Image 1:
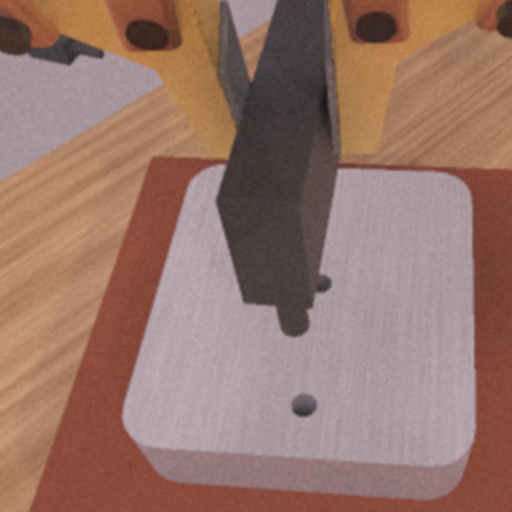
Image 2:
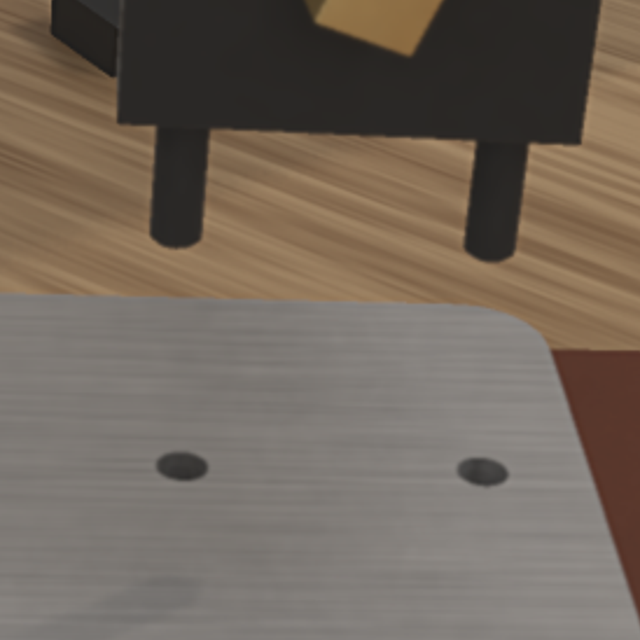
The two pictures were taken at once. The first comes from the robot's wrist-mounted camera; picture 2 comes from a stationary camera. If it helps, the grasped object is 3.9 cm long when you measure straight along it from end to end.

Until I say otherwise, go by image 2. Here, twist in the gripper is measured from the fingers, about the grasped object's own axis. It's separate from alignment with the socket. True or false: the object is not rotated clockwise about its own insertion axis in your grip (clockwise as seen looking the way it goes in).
False
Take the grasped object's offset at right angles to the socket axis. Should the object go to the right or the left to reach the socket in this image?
The right
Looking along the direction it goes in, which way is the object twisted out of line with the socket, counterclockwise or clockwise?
It's twisted 2° clockwise out of line.
